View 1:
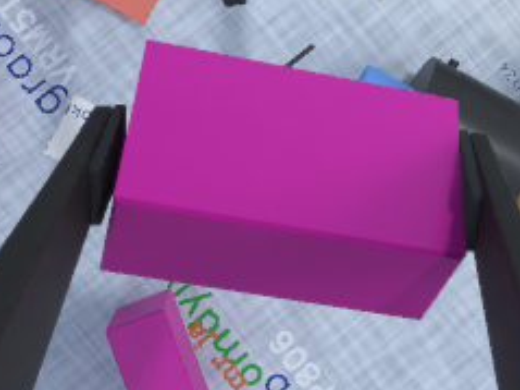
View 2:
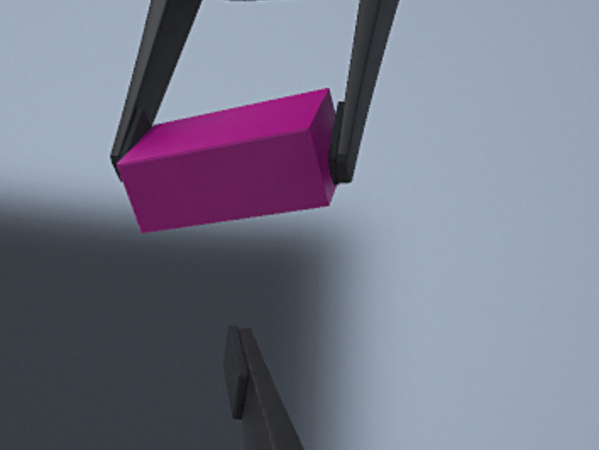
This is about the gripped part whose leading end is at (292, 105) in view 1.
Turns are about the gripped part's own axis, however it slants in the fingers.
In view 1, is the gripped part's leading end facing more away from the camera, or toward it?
Away
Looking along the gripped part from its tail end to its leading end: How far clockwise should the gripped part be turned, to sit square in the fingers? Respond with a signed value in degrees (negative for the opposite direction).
-10
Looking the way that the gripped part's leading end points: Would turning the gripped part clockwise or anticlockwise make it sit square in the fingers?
Anticlockwise
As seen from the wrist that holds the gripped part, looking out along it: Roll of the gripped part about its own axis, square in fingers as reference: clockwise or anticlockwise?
Clockwise
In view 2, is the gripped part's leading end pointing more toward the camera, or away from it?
Toward
